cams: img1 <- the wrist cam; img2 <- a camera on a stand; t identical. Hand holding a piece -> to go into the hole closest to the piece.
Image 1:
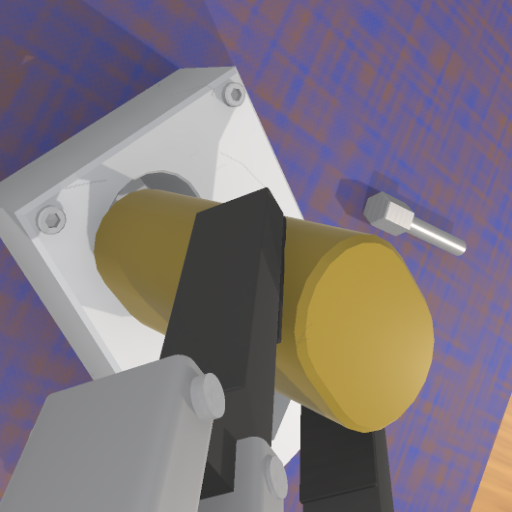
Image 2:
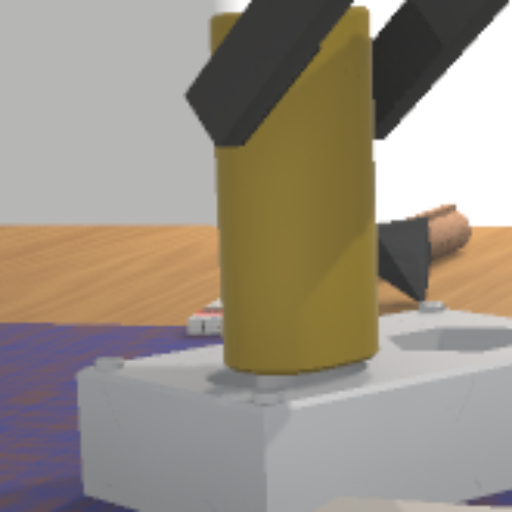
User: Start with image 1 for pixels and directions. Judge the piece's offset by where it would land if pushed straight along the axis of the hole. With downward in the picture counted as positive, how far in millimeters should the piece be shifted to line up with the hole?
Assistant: -4 mm
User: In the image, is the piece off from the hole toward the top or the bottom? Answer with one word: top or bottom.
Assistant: bottom
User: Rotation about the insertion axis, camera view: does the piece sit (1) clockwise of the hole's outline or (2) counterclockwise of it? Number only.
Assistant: 2
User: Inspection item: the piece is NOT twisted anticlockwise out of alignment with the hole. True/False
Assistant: False
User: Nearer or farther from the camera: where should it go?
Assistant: farther
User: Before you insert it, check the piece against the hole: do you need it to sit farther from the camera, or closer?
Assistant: Farther
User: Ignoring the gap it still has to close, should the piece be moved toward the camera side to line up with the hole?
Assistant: No
